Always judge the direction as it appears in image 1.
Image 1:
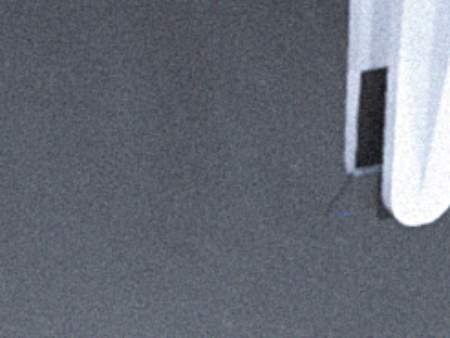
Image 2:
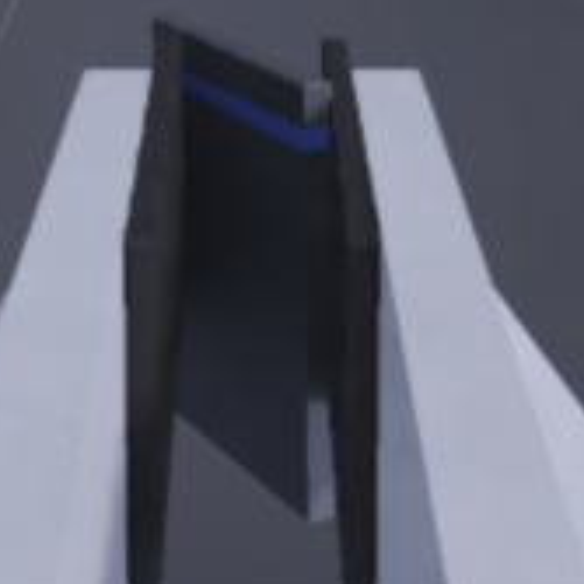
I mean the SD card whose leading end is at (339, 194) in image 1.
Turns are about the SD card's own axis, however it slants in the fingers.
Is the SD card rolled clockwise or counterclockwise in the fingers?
clockwise
